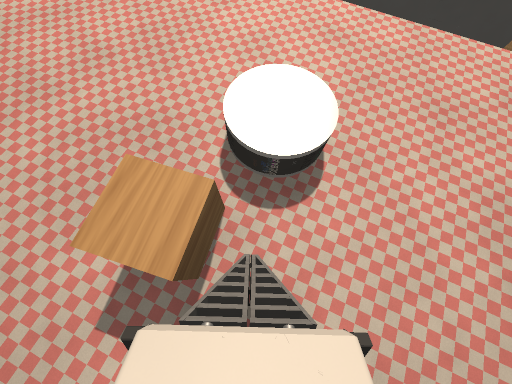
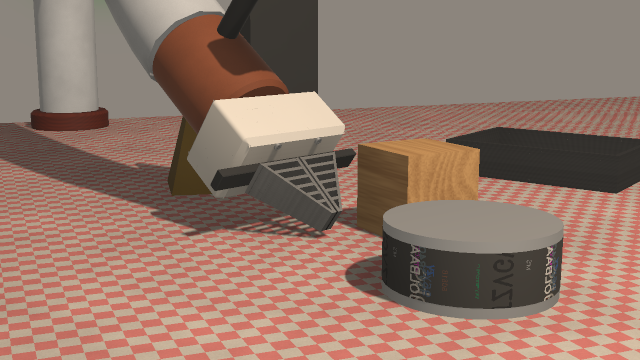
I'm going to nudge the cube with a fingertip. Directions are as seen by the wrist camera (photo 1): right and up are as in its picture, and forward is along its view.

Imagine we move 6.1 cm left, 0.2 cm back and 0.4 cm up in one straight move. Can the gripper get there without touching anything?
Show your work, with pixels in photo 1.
Path of the gripper's tip: (250, 262) to (155, 257)
Height above the table: 1.2 cm to 1.3 cm
After 1.8 cm, a finger hits the cube at (184, 279).
Answer: No
